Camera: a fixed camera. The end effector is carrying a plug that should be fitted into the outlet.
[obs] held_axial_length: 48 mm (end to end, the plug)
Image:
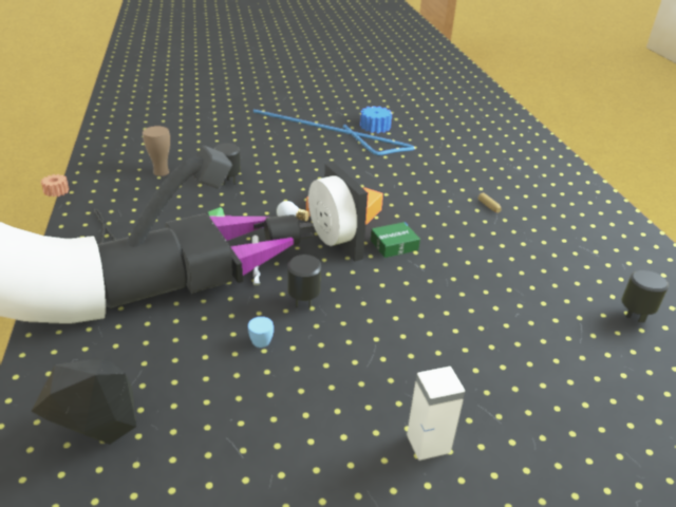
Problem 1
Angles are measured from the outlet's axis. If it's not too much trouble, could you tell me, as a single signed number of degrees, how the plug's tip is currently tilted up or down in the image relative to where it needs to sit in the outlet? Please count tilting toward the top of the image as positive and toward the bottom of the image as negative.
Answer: -6°
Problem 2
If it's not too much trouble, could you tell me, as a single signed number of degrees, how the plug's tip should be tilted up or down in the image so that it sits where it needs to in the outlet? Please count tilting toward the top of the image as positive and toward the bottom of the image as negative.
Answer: +6°
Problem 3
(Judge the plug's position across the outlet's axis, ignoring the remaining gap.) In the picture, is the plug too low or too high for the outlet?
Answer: It's too low in the picture.
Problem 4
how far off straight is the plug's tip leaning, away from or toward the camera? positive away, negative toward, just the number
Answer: -9°
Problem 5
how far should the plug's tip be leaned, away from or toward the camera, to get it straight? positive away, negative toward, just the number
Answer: +9°
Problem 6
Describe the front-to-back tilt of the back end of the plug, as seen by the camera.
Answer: Leaning away from the camera
